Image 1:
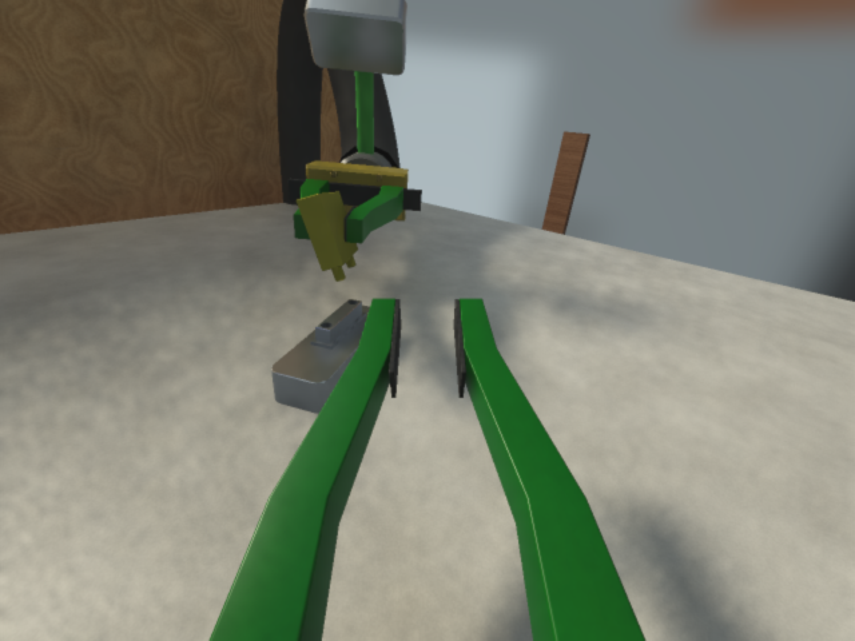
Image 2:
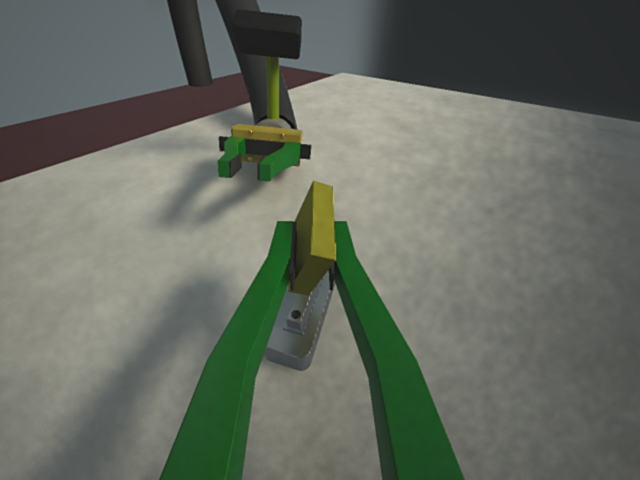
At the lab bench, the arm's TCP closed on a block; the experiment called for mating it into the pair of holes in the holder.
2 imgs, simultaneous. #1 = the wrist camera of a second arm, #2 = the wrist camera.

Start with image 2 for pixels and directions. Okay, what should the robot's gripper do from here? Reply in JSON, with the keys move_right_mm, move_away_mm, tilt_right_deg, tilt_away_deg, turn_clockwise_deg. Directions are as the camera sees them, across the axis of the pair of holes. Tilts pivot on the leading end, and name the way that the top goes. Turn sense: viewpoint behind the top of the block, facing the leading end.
{"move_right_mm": 4.3, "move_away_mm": -2.1, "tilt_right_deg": -19, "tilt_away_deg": 10, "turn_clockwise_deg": 17}
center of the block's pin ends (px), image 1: (346, 273)
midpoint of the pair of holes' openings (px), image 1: (340, 313)
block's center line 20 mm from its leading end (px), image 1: (334, 238)
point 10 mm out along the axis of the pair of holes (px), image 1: (340, 297)
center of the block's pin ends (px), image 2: (296, 263)
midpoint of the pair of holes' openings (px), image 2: (304, 292)
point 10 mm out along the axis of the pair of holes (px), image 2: (304, 282)
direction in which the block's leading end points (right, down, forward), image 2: [-0.34, 0.59, 0.73]
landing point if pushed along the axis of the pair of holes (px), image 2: (298, 290)
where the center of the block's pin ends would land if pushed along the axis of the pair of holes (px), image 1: (347, 314)
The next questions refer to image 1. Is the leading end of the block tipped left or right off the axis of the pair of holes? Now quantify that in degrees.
18° right
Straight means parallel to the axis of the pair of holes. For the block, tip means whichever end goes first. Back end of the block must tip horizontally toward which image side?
Right
